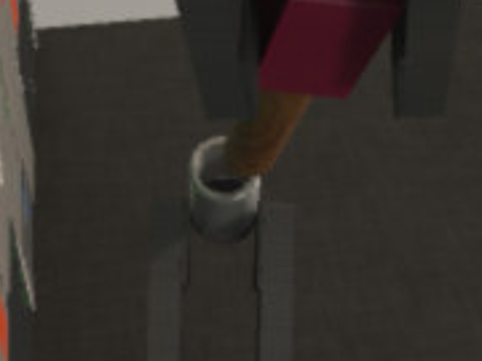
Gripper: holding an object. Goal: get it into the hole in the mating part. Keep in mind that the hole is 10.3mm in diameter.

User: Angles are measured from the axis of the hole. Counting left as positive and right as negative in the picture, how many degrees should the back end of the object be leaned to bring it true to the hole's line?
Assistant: 7.9°
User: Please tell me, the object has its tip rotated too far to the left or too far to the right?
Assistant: Too far to the left.
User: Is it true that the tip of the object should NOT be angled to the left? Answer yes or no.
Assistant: yes
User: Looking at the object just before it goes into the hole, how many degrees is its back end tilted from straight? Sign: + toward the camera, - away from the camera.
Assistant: +3.8°
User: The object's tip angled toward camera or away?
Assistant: away
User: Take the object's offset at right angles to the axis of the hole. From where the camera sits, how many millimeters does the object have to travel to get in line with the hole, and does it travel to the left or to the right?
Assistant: 4.2 mm, to the left
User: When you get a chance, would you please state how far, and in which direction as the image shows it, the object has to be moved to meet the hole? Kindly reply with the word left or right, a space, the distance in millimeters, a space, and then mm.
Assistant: left 4.2 mm
